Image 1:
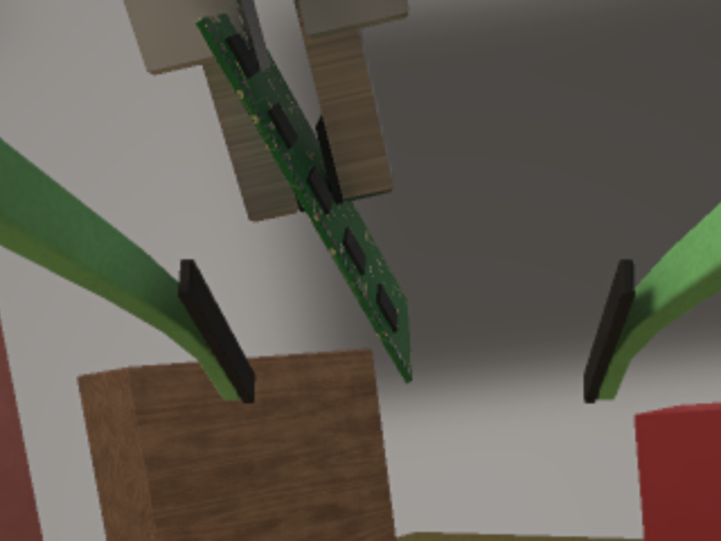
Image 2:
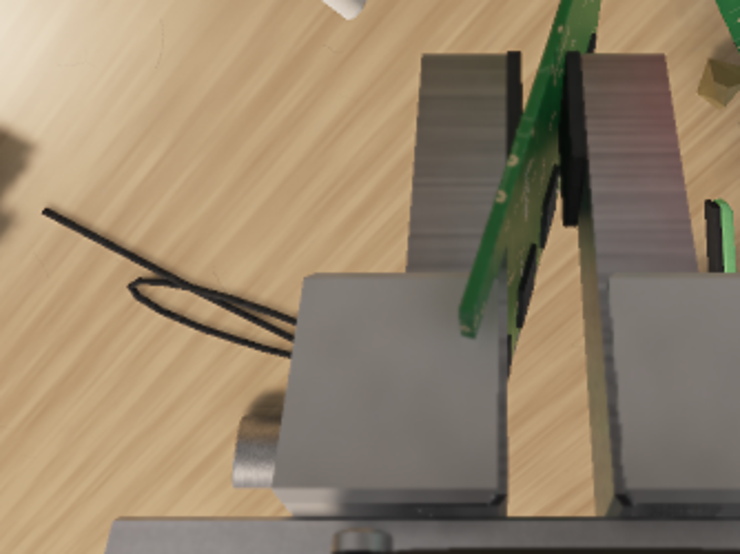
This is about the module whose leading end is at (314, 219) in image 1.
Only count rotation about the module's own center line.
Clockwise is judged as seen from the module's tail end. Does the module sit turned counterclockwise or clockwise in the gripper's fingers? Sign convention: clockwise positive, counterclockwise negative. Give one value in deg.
16
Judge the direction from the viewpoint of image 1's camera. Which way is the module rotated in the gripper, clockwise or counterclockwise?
Counterclockwise
